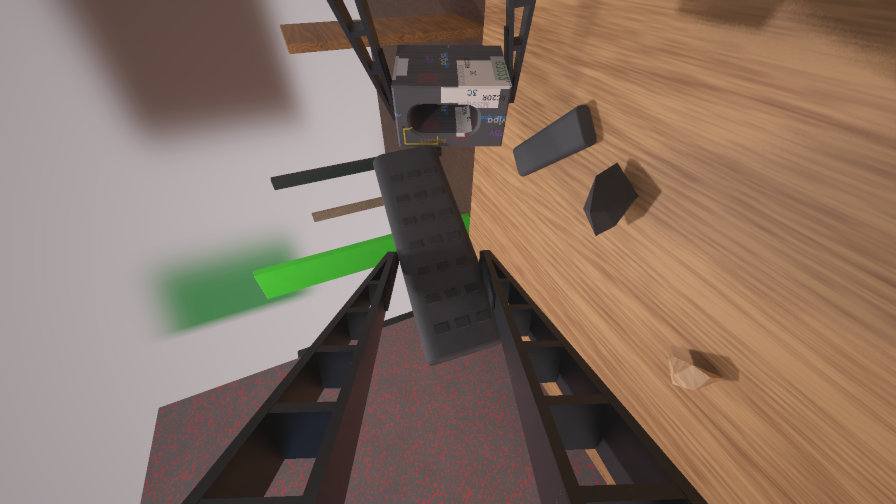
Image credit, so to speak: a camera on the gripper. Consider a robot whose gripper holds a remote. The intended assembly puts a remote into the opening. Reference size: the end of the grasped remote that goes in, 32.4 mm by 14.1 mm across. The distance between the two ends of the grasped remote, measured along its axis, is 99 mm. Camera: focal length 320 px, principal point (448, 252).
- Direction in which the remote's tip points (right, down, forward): [-0.30, -0.87, 0.40]

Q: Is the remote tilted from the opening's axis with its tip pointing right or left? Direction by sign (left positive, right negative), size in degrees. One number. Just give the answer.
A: 17

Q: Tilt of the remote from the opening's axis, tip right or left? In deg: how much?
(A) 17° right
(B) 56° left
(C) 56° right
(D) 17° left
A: D

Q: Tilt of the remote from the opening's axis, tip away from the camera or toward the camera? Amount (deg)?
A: Toward, 9°

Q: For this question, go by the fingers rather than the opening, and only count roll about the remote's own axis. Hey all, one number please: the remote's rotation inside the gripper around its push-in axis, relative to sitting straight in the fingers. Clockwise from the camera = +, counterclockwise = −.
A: 2°
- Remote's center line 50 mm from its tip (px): (432, 242)
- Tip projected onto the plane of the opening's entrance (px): (406, 145)
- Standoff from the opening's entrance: 10.8 mm
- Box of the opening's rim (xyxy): [409, 105, 478, 134]
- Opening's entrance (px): (444, 120)
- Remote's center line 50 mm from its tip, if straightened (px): (398, 235)

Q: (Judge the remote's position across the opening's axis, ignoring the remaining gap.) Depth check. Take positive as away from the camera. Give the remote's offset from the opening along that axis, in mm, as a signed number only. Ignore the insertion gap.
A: +15.6

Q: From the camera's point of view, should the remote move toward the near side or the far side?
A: Toward the near side.
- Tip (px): (405, 158)
